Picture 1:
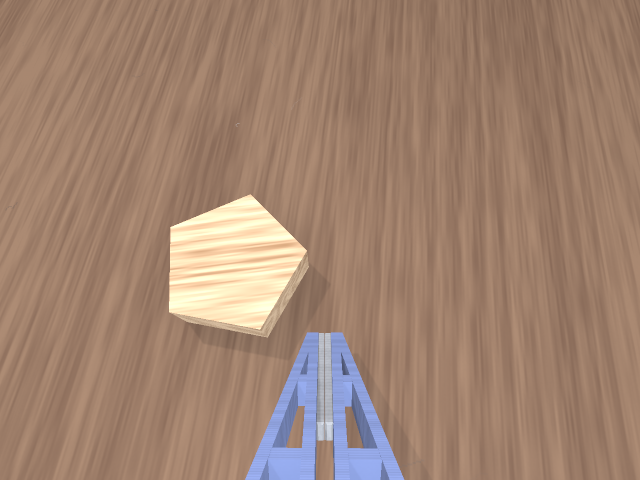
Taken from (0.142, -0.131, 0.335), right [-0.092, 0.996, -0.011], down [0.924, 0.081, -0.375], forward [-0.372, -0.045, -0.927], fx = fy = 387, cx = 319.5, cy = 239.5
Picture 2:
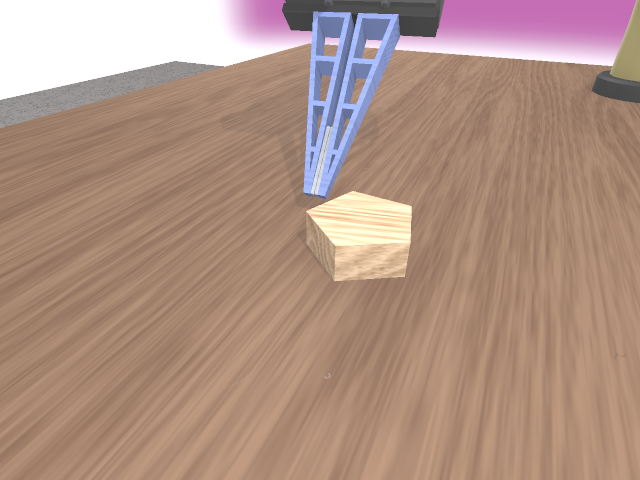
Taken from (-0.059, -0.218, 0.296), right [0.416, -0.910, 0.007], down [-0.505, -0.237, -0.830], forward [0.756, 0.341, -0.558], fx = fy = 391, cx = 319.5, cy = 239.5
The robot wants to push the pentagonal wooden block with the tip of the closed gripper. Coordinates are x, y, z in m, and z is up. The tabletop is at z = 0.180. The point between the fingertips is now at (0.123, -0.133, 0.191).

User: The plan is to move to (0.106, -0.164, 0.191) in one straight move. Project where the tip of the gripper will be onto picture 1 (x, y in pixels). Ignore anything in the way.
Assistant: (247, 287)

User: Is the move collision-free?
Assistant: No.

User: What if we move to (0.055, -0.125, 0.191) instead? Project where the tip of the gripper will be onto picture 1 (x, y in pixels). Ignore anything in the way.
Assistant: (357, 179)

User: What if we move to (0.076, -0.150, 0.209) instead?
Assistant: (290, 199)

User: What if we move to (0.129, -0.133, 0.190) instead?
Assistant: (323, 357)

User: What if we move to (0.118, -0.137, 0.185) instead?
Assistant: (314, 328)

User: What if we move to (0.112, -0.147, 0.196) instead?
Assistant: (288, 303)

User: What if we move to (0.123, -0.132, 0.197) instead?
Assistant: (327, 338)
